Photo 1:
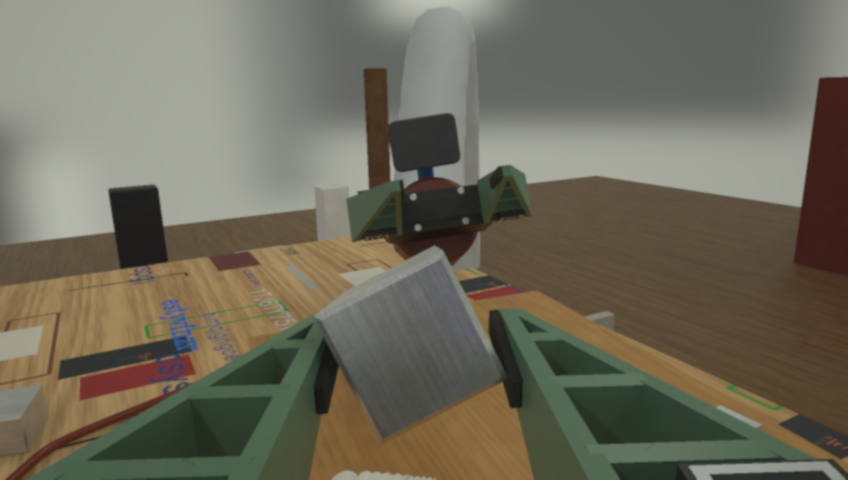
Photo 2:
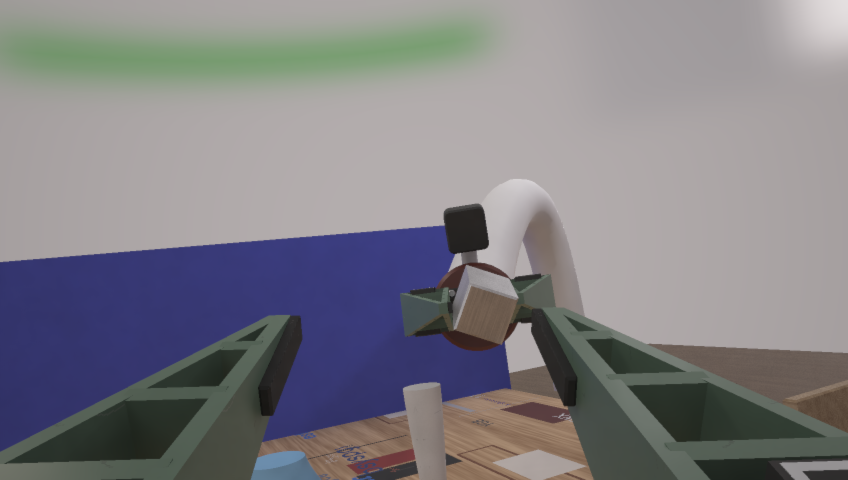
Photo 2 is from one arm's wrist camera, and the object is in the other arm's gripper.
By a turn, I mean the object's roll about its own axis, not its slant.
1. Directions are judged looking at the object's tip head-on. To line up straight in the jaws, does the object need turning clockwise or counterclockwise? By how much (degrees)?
Counterclockwise, 26°
